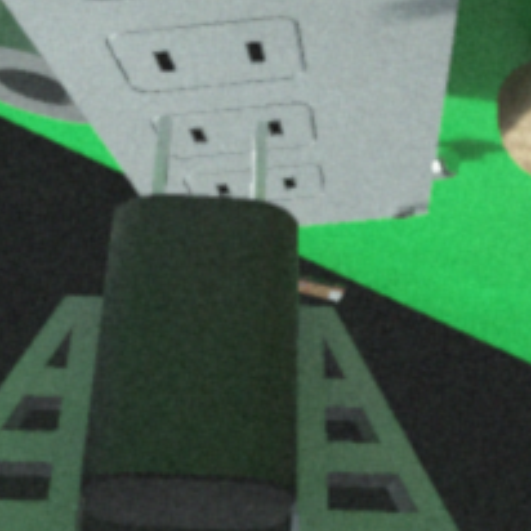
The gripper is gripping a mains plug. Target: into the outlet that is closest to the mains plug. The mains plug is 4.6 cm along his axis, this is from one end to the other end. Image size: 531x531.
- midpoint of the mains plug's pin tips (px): (213, 129)
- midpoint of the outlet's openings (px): (210, 57)
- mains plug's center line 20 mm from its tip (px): (203, 270)
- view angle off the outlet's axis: 65°
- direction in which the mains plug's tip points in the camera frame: [0.02, -0.80, 0.60]
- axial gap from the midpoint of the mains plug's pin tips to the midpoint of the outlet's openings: 11 mm
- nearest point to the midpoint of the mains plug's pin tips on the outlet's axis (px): (213, 129)
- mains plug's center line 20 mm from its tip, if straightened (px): (219, 279)
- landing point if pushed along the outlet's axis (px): (209, 57)
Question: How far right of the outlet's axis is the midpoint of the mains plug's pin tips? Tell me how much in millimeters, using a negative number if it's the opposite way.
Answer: 0
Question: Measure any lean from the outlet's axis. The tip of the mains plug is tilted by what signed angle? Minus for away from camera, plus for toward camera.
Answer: -10°
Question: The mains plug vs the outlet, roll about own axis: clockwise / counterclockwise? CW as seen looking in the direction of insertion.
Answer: clockwise
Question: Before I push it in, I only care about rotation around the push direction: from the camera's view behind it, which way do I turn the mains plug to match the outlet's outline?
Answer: Counterclockwise
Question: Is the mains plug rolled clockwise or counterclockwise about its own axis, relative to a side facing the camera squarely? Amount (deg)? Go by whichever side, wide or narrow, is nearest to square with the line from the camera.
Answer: 0°
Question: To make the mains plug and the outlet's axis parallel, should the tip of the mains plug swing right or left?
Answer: left
